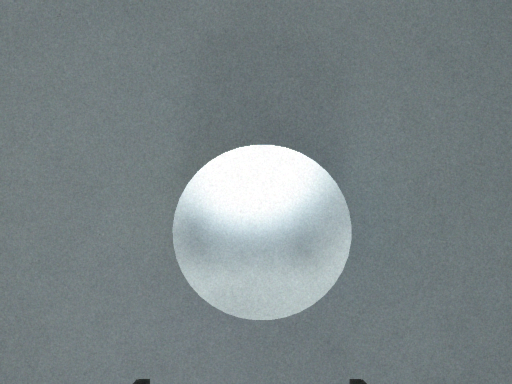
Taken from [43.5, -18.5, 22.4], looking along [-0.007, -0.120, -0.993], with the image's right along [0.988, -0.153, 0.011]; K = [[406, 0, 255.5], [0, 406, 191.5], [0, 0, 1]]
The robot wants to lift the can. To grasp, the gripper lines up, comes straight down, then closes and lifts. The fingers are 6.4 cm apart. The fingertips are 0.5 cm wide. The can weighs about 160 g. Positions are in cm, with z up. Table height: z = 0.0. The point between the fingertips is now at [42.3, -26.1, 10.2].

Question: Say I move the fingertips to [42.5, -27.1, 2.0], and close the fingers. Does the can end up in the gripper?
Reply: No.

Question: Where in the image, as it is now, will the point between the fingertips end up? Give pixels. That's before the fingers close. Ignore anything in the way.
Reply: [257, 309]

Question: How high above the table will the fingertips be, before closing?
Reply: 2.0 cm
